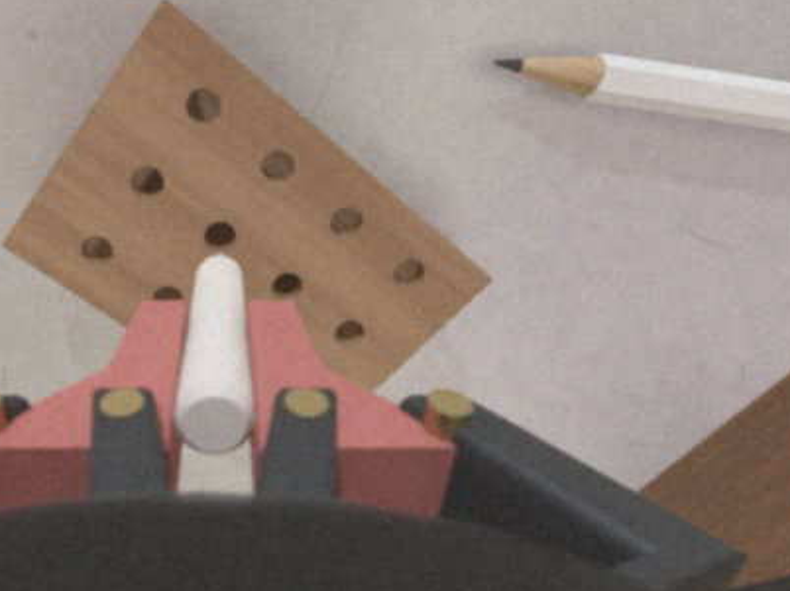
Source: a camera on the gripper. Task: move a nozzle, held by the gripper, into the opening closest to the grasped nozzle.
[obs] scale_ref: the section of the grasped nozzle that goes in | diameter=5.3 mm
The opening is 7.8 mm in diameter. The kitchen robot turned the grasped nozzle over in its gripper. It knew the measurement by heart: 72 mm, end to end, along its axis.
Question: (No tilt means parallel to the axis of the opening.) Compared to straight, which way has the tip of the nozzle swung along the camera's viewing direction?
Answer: Away from the camera
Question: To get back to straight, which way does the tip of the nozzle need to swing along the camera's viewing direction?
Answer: Toward the camera
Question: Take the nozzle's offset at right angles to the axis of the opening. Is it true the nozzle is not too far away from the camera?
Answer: No
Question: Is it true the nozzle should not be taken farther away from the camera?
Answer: Yes
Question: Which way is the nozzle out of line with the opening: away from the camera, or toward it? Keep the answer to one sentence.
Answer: It is out of line away from the camera.
